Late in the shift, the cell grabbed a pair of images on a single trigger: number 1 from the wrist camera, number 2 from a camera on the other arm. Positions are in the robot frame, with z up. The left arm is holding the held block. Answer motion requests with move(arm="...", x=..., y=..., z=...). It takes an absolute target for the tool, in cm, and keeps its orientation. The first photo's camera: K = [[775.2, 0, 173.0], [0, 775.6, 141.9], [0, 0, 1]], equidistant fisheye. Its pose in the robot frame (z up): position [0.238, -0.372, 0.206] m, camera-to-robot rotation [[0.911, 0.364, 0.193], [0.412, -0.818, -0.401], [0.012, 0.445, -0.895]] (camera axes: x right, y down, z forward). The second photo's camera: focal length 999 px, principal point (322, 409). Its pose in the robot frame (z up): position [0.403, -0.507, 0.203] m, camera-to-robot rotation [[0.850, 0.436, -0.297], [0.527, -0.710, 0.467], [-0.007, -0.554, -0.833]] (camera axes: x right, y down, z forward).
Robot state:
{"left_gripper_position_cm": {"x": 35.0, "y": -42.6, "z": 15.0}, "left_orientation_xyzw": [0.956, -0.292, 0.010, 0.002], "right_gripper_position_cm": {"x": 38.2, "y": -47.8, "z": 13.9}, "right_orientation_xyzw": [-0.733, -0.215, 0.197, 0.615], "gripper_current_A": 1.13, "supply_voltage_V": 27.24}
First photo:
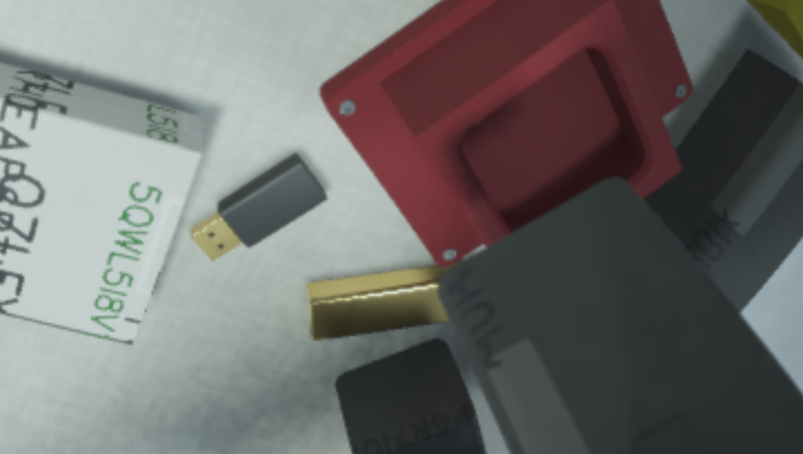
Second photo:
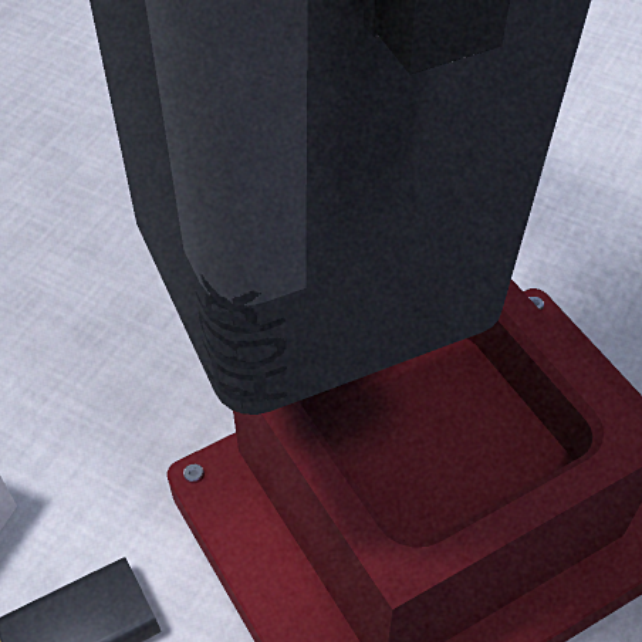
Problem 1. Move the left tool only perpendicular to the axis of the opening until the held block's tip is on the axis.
move(arm="left", x=36.7, y=-40.9, z=15.0)
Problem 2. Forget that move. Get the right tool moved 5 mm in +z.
move(arm="right", x=38.2, y=-47.8, z=14.4)
